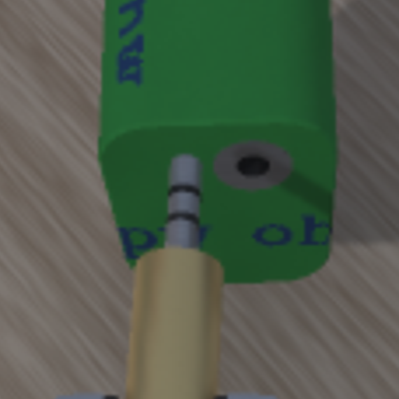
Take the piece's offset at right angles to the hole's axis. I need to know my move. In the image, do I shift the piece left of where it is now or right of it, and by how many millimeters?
Right of it, 7.7 mm

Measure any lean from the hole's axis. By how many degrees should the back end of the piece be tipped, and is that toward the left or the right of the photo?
2.6°, toward the right.

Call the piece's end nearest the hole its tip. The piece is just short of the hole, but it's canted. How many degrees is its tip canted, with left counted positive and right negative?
-2.6°

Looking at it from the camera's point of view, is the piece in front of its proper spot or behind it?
front
